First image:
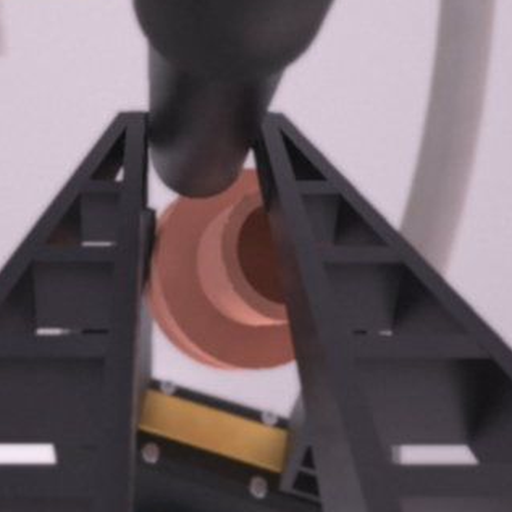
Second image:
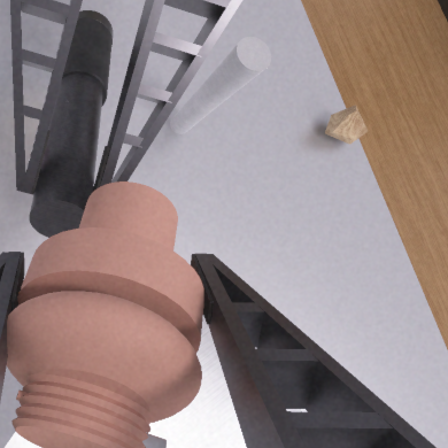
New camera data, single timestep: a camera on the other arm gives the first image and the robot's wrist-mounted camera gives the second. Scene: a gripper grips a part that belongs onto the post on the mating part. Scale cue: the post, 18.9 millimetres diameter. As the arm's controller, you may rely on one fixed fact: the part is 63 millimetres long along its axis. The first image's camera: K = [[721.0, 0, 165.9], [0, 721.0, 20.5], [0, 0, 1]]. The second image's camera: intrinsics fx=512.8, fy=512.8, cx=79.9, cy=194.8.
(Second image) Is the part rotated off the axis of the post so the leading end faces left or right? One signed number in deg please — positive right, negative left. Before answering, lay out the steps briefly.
Leading end at (131, 214)
50 mm back along its center line: (92, 384)
If it were straight, that would be at (126, 391)
The difference has a component of 34.3 px left
At about 4.69 px/mm, that's 34.3 / 4.69 = 7.3 mm
Its back end leans asin(7.3 / 50) = 8° that way, so its leading end points right
=> 8

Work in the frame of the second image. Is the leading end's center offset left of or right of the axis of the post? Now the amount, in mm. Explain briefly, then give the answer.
Leading end at (131, 214), post at (59, 221)
Gap along the axis ≈ 6.4 mm
Pushed straight on, it lands at (132, 197)
Its miss has a component of 70.0 px right
Scale that way ≈ 3.35 px/mm
Offset = 70.0 / 3.35 = 20.9 mm
=> right, 20.9 mm

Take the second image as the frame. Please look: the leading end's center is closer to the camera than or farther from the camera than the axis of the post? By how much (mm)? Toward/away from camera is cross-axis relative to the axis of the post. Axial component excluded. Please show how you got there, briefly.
The second image: leading end at (131, 214), post at (59, 221)
The first image: leading end at (285, 251), post at (197, 150)
Let g be the gap along the axis, d the offset away from the second image's camera, and s the offset to the right in the second image
s ≈ 20.9 mm
In the second image it looks -4.9 mm out along the axis: 0.77 g + 0.64 d - 0.05 s = -4.9
In the first image it looks 15.4 mm out along the axis: 0.27 g - 0.96 d + 0.02 s = 15.4
Solving: g = 6.5 mm, d = -13.8 mm
=> closer, 13.8 mm
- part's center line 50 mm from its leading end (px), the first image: (226, 273)
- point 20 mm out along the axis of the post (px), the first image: (192, 175)
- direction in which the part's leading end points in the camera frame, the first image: [0.16, -0.40, -0.90]
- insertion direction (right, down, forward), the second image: [0.09, -0.73, 0.68]
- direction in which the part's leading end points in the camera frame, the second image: [0.24, -0.70, 0.67]
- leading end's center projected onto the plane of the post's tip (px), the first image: (291, 245)
